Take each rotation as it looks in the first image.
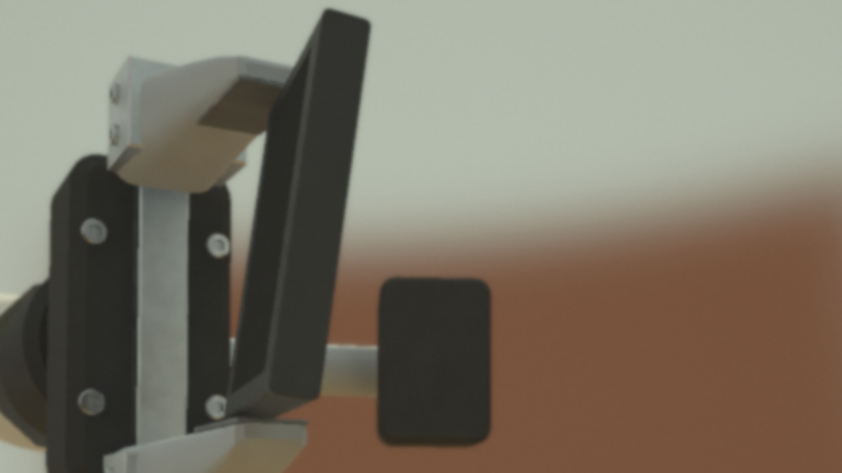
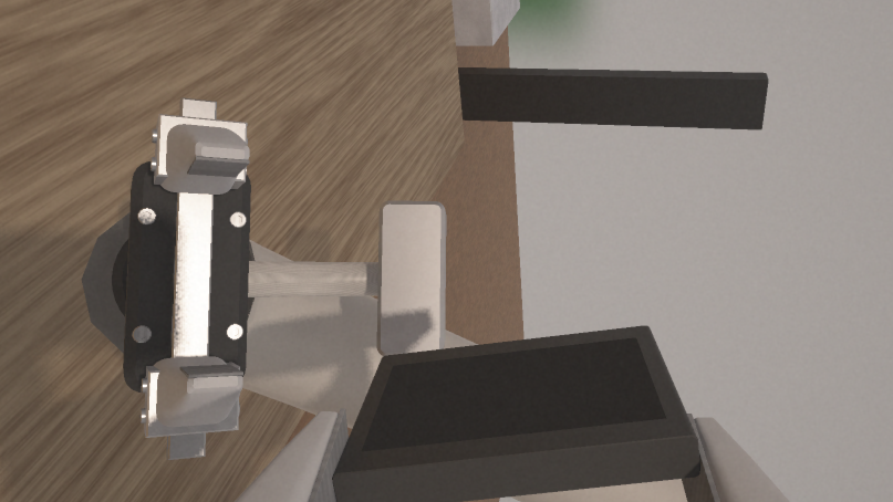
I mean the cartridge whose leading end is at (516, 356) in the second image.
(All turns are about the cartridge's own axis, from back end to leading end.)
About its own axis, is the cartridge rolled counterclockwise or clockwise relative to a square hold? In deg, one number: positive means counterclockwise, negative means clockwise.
-8.0
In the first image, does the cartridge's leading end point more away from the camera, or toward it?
Toward
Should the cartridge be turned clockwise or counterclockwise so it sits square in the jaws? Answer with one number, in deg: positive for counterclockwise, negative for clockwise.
8.0
